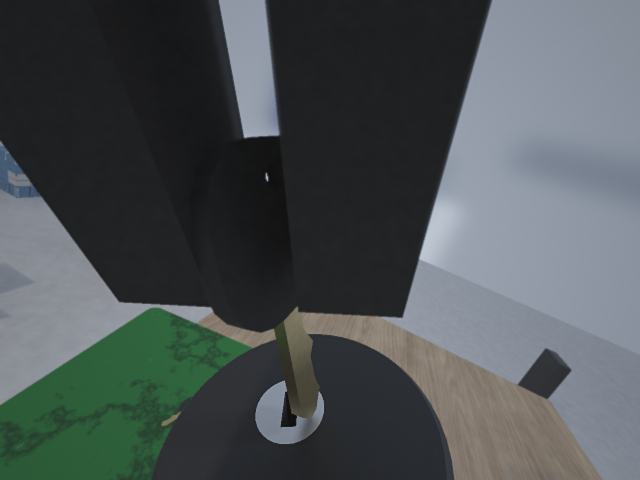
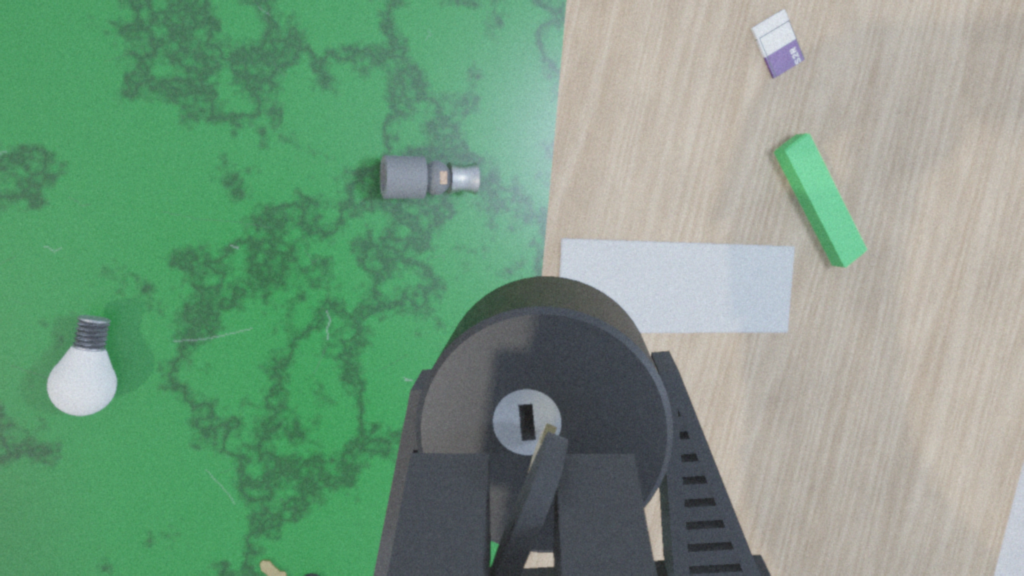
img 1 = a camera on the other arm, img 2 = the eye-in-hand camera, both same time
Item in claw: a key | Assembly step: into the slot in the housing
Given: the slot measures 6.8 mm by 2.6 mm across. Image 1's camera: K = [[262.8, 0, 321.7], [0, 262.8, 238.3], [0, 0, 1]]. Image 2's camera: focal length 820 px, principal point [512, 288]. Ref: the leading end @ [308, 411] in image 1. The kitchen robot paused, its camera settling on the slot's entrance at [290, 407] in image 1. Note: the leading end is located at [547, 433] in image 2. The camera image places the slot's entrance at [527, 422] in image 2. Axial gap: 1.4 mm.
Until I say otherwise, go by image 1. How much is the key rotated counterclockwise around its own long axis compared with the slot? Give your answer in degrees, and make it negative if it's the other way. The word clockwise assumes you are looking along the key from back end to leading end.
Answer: -27
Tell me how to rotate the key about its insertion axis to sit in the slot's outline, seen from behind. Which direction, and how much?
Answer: Counterclockwise, 27 degrees
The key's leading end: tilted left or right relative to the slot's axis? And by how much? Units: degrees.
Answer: right, 4°
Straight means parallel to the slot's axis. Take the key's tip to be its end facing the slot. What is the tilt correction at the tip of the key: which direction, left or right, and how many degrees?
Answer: Left, 4°
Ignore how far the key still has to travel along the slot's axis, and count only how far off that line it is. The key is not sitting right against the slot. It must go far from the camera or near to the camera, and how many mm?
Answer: Far from the camera, by 2 mm.
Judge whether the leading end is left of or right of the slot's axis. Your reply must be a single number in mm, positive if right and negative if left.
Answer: 3
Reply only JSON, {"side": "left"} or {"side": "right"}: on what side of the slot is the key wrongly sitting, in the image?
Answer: {"side": "right"}
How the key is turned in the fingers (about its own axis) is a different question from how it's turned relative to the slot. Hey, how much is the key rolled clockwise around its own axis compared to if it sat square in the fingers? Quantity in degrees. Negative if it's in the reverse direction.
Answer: 22
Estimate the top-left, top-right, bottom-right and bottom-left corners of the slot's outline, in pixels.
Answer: [285, 391], [298, 390], [296, 426], [280, 427]
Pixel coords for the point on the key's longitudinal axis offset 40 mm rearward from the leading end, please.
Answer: [266, 173]
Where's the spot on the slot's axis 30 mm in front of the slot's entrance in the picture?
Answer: [274, 254]
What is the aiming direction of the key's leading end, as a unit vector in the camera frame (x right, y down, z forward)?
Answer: [0.11, 0.93, 0.34]
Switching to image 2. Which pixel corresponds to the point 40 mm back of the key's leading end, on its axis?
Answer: [519, 541]
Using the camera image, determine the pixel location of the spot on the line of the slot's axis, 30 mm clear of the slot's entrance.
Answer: [518, 490]
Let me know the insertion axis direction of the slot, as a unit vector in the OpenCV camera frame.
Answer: [0.06, -0.16, 0.98]
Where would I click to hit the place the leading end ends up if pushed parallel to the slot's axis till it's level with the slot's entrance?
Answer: [547, 430]
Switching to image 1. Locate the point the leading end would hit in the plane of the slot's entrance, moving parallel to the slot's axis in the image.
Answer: [309, 417]
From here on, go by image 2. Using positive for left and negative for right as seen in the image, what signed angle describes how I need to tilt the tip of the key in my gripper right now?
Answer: 4°
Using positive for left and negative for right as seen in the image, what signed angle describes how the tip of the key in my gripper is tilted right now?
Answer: -4°
